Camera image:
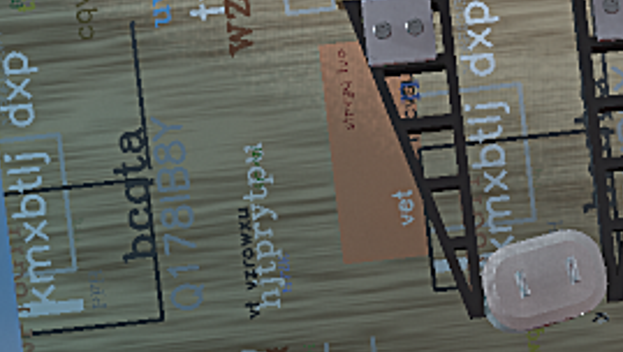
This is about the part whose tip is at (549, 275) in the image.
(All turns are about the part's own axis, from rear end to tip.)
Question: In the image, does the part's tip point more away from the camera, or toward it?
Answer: Toward
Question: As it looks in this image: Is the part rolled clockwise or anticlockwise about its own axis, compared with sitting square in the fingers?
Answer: Anticlockwise
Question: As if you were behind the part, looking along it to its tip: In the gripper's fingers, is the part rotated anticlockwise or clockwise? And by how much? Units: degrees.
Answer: Clockwise, 9°
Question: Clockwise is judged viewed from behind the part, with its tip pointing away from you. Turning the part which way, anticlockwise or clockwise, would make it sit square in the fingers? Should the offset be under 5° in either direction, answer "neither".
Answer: Anticlockwise
